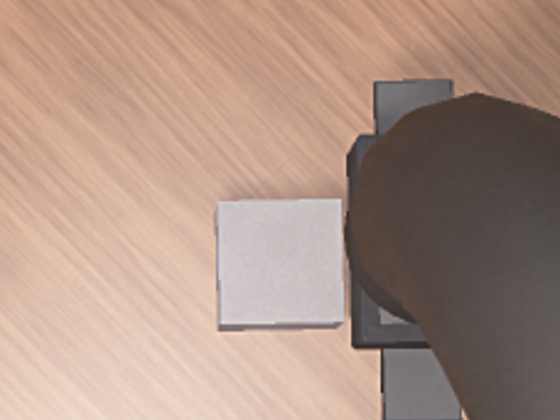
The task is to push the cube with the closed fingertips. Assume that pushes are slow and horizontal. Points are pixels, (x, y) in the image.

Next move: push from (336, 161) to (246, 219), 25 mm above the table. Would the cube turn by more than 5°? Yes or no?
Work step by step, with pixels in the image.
In the image, it goes mostly left.
The center of mass is at (278, 266).
The push's line passes above the center of mass.
Pushing left, above the center of mass, turns it counterclockwise.
Answer: Yes
